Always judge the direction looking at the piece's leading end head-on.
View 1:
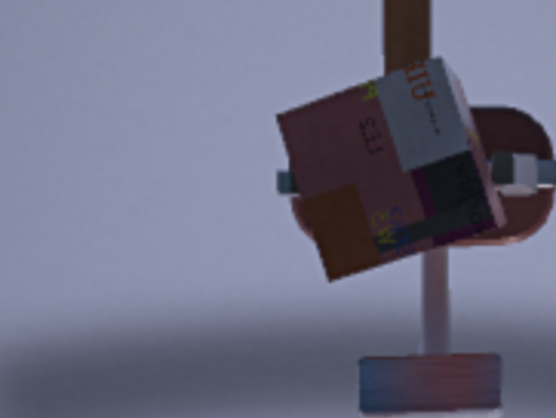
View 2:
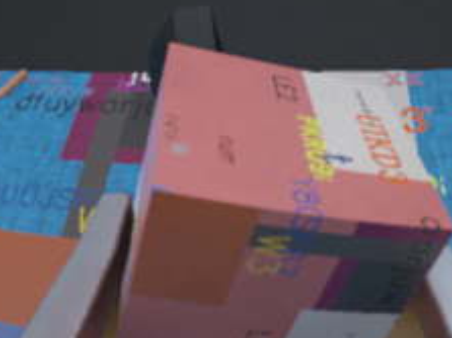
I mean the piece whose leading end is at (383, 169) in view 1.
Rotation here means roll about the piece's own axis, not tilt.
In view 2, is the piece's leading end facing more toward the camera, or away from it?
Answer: away
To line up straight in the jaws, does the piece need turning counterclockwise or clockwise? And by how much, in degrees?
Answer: 16° clockwise
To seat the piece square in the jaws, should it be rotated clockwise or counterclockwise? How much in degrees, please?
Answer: 16° clockwise
